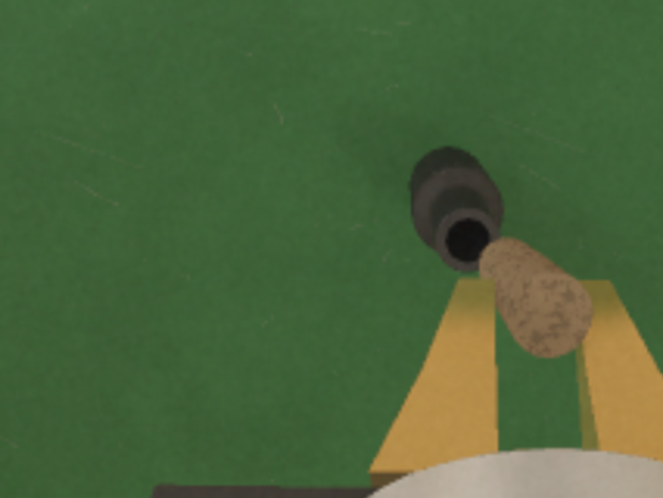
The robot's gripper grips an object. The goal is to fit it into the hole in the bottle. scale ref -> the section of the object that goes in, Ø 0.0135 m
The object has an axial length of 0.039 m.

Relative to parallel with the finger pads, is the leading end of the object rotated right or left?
Left

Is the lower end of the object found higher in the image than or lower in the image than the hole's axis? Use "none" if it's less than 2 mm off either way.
Higher

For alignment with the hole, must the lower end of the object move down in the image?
Yes

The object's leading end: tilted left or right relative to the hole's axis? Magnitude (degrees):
3.5° left

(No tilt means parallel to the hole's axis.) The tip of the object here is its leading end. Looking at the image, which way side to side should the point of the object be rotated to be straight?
Right

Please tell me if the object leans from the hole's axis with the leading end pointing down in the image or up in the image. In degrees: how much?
2.6° down
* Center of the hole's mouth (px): (468, 240)
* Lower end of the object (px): (507, 266)
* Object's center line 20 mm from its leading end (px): (526, 287)
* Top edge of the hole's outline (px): (468, 218)
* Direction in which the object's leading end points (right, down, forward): [-0.14, -0.06, 0.99]
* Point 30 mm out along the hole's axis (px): (476, 264)

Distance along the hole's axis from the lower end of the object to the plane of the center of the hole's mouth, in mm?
Unclear when looking along the axis: probably 77 to 104 mm. A side view would settle it.
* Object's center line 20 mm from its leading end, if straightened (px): (520, 292)
